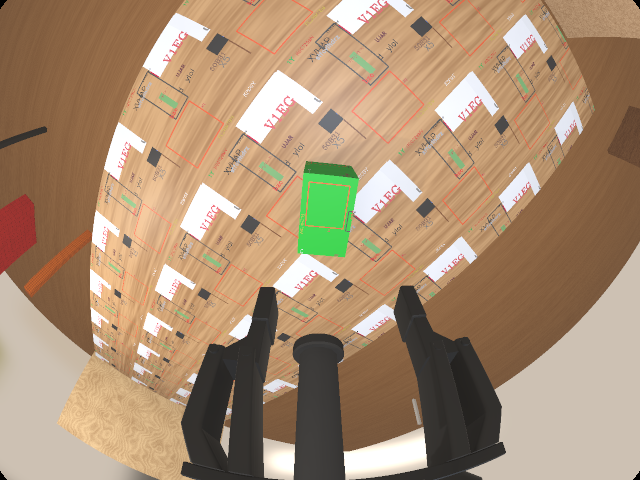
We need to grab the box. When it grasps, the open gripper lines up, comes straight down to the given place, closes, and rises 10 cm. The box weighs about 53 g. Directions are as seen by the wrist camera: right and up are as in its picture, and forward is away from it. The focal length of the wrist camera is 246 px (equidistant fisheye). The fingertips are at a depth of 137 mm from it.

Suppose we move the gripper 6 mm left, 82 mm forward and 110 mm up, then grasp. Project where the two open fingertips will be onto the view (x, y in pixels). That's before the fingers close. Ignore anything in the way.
(287, 160) and (361, 160)

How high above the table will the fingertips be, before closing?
32 mm

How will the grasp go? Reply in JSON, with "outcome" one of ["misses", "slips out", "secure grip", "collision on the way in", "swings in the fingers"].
{"outcome": "slips out"}

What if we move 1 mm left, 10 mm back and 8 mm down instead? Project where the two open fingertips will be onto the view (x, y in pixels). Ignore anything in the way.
(272, 320) and (399, 318)

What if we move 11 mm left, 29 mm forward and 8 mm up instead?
(268, 279) and (369, 279)
